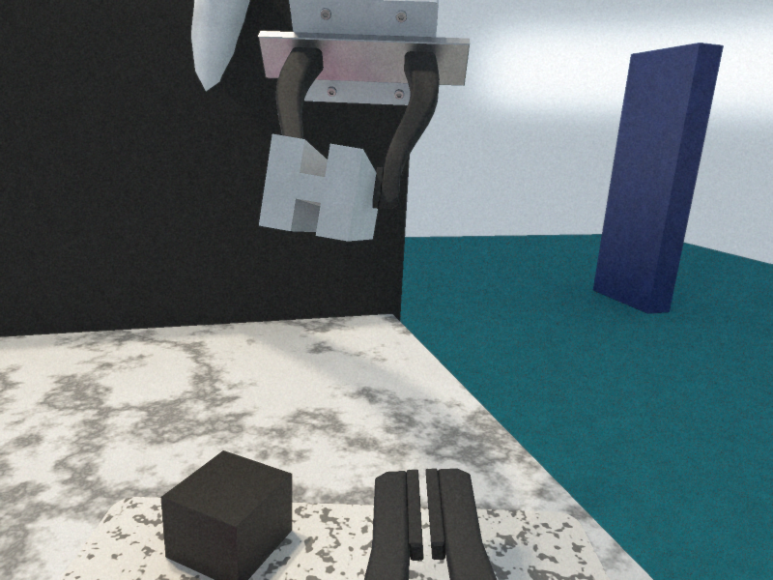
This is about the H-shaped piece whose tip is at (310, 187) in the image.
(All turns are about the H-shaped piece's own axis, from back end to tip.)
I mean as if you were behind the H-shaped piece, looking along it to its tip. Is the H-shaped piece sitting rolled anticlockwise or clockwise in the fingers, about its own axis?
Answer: Anticlockwise
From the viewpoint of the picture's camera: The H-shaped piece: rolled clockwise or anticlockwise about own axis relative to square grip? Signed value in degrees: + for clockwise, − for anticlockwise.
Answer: +7
